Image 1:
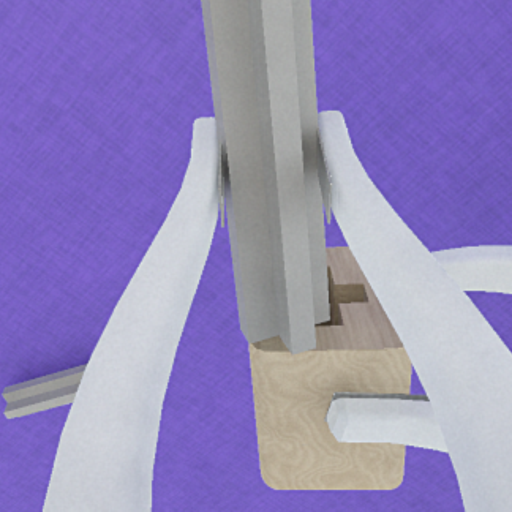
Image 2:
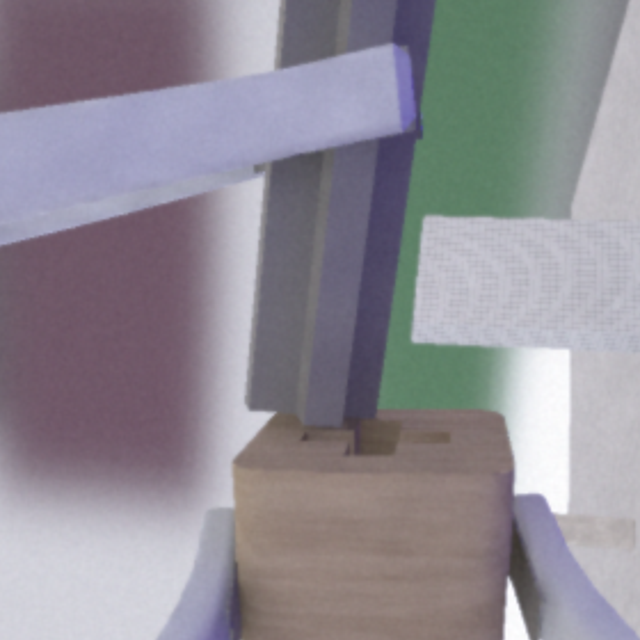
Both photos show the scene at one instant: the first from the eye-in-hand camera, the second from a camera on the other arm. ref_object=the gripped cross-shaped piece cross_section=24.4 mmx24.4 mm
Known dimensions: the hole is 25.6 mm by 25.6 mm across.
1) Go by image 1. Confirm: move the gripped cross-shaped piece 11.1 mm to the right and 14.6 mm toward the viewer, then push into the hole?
No. That move goes the wrong way. Swing the gripped cross-shaped piece's tail end 2° to the right and 7° toward the viewer, pivoting on its leading end. Twist it 20° clockwise, as seen from its tail end. Shift the gripped cross-shaped piece 11.1 mm to the right and 14.6 mm away from the viewer. Then slide it straight in.
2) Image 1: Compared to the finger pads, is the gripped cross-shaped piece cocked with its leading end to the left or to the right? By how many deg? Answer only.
right, 3°
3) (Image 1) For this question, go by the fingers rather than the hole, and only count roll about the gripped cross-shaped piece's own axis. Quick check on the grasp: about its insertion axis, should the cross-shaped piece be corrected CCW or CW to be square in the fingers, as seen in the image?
CW
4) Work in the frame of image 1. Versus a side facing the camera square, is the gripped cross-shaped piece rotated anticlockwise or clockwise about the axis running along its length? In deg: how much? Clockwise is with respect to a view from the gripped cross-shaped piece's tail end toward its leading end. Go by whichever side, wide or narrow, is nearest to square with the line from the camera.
anticlockwise, 21°
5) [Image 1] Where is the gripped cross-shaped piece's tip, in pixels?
x=285, y=324
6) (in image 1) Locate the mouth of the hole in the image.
x=322, y=294
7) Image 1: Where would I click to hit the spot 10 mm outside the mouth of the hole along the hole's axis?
x=322, y=268
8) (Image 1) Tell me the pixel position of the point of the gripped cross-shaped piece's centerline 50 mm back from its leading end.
x=270, y=161
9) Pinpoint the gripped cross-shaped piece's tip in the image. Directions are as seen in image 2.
x=309, y=410
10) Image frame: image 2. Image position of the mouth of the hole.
x=375, y=436
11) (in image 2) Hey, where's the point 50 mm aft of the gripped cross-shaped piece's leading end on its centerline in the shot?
x=342, y=123
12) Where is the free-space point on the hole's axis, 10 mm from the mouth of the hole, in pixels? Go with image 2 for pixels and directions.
x=375, y=379
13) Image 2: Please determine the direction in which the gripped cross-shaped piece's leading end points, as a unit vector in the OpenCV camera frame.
[-0.09, 0.93, 0.34]
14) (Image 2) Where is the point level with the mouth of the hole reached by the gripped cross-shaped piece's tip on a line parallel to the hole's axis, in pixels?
x=309, y=420
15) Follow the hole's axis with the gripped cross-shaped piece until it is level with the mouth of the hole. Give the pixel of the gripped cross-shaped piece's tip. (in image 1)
x=285, y=329
